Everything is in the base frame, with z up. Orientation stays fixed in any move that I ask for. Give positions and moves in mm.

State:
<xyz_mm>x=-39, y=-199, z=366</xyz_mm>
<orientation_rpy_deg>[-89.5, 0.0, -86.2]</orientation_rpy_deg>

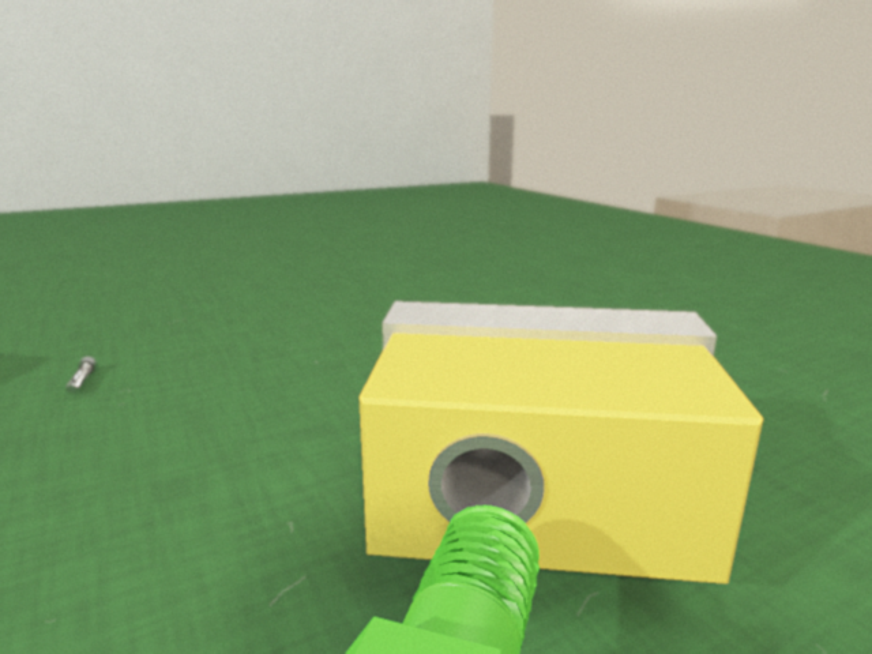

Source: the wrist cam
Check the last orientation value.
[-89.5, 0.0, -86.2]
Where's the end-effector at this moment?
x=-39, y=-199, z=366
